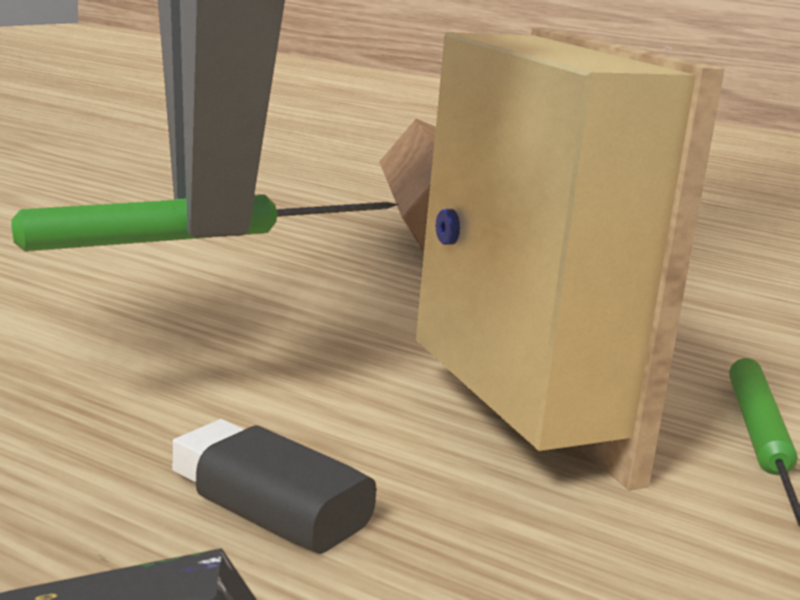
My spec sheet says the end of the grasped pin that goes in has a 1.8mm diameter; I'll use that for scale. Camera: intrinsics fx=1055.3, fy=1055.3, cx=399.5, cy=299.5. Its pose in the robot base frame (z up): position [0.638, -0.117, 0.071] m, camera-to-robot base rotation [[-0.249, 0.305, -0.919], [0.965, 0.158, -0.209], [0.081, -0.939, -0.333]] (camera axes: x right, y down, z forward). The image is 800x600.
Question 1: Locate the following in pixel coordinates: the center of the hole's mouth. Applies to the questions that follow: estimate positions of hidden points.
(442, 227)
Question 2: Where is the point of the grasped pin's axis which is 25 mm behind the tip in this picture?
(295, 211)
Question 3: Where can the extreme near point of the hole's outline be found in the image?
(444, 226)
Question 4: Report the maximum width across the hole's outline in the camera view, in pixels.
11 px
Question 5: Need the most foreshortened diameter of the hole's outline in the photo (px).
5 px
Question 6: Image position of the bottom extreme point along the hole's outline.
(442, 232)
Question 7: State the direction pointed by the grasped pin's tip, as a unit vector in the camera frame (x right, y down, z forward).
[0.92, -0.10, 0.38]
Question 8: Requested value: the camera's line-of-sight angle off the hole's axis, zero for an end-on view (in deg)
64°
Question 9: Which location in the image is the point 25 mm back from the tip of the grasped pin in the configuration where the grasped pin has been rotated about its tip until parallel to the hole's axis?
(295, 207)
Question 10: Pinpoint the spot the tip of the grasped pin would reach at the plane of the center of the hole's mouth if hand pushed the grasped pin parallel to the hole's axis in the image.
(431, 203)
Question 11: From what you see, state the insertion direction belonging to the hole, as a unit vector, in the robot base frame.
[-0.62, 0.79, 0.00]
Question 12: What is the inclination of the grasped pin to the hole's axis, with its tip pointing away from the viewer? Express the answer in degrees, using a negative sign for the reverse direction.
-1
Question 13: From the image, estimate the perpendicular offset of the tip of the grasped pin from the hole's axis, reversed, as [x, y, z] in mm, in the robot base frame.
[5.3, 4.2, -3.8]
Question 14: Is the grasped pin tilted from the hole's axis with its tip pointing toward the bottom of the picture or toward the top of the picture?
up
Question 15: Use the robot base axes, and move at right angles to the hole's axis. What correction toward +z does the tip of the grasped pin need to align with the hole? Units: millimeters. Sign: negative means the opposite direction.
-4
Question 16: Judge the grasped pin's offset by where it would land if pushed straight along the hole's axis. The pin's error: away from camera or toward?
Away from the camera.
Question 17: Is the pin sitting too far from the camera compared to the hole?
Yes
